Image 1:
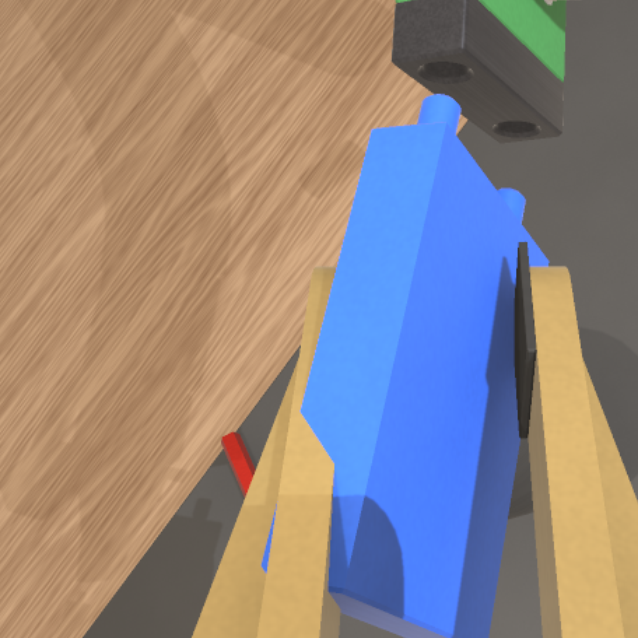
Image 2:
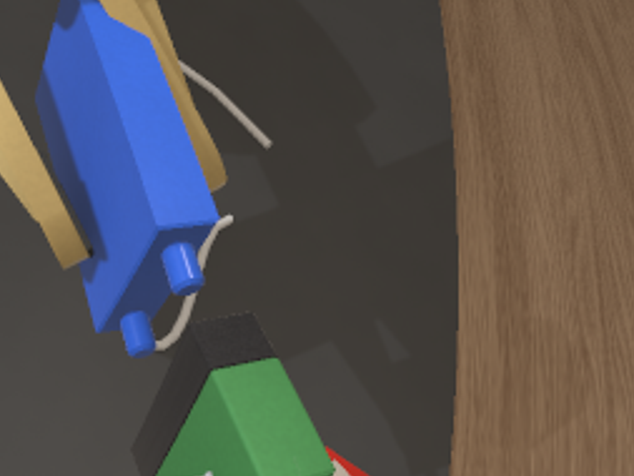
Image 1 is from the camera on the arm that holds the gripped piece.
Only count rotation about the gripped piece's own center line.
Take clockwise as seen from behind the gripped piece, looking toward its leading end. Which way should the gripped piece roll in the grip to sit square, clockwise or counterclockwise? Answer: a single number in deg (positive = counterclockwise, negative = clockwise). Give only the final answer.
-24.9

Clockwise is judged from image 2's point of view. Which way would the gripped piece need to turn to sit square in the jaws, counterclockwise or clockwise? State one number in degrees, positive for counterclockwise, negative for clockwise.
24.9
